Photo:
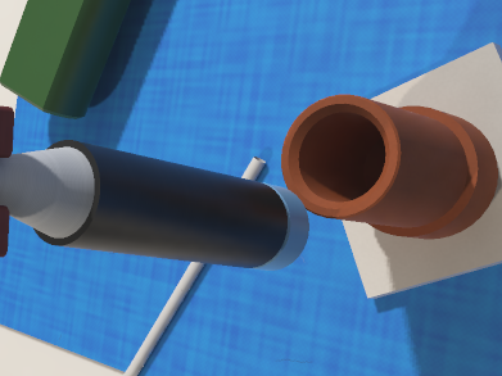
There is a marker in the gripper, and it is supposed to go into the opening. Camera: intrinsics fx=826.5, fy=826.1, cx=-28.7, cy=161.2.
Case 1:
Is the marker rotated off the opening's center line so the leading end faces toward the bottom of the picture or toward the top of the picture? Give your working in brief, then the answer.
Leading end at (272, 228)
50 mm back along its center line: (106, 200)
If it were straight, that would be at (105, 210)
The difference has a component of 10.5 px toward the top of the picture
At about 5.73 px/mm, that's 10.5 / 5.73 = 1.8 mm
Its rear end leans asin(1.8 / 50) = 2° that way, so its leading end points toward the bottom of the picture
So: Down
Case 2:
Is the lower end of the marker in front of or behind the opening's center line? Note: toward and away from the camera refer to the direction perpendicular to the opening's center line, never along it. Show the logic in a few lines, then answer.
Leading end at (272, 228), opening at (336, 156)
Gap along the axis ≈ 3.4 mm
Pushed straight in, it lands at (281, 229)
Its miss has a component of 41.6 px away from the viewer
Scale that way ≈ 4.44 px/mm
Offset = 41.6 / 4.44 = 9.4 mm
So: Behind
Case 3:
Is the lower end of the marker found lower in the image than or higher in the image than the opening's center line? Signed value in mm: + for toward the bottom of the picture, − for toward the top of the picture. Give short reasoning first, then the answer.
Leading end at (272, 228), opening at (336, 156)
Gap along the axis ≈ 3.4 mm
Pushed straight in, it lands at (281, 229)
Its miss has a component of 80.8 px toward the bottom of the picture
Scale that way ≈ 4.81 px/mm
Offset = 80.8 / 4.81 = 16.8 mm
So: 16.8
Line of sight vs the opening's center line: 30 degrees
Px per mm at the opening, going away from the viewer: 4.7
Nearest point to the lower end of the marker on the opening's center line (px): (327, 154)
